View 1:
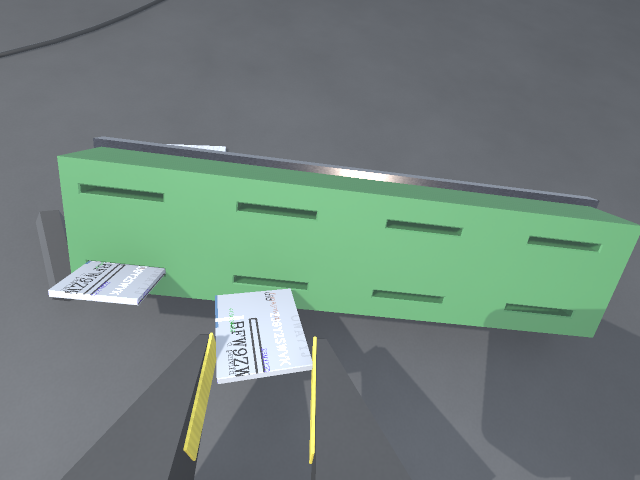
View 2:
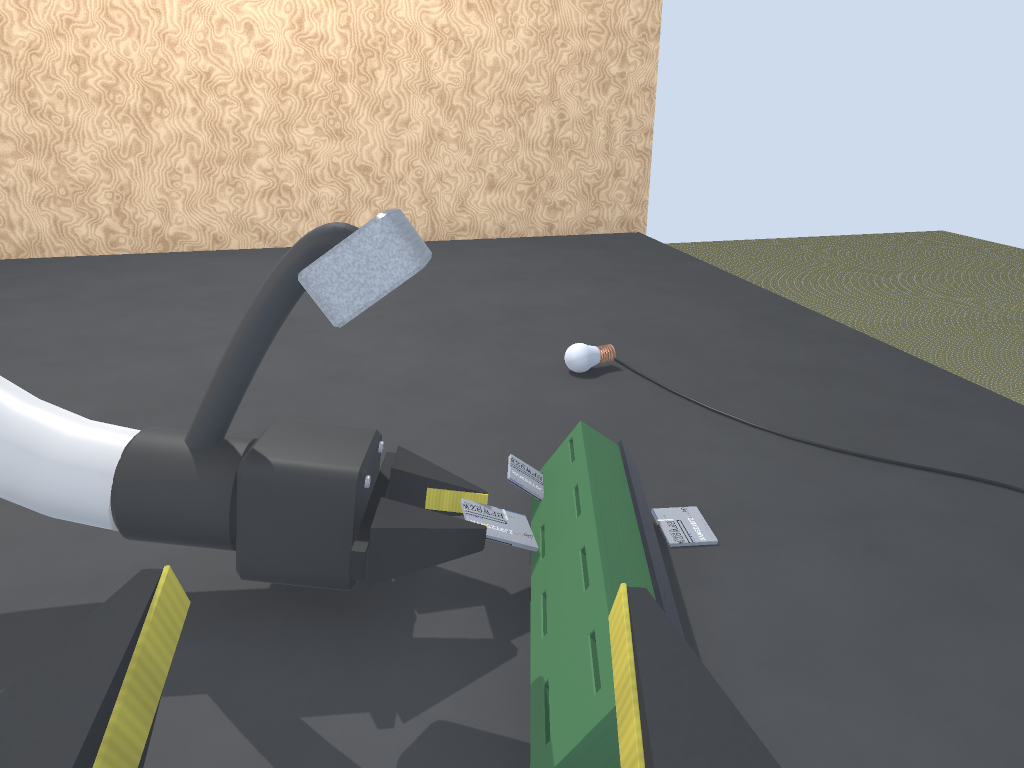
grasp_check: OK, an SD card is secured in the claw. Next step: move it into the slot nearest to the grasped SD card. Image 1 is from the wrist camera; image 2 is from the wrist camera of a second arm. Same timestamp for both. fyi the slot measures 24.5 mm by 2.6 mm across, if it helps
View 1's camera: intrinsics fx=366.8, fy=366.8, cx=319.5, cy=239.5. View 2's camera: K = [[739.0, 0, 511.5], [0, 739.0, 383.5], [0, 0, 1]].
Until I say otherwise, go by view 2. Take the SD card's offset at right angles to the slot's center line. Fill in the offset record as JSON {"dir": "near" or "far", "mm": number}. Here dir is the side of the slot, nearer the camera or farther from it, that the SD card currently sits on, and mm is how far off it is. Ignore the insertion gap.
{"dir": "far", "mm": 5.4}
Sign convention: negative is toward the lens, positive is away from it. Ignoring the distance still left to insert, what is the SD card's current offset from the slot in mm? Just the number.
5.4
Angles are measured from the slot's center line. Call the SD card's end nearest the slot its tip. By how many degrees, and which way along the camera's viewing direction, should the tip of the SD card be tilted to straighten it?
9° toward the camera
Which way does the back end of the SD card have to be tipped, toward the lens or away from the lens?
Away from the lens
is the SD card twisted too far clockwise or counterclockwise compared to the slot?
counterclockwise
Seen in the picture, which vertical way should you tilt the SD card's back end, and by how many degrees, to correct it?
Up, 15°
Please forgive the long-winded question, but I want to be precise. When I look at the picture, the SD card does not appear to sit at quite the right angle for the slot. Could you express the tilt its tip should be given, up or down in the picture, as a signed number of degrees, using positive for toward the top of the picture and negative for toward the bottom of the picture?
-15°
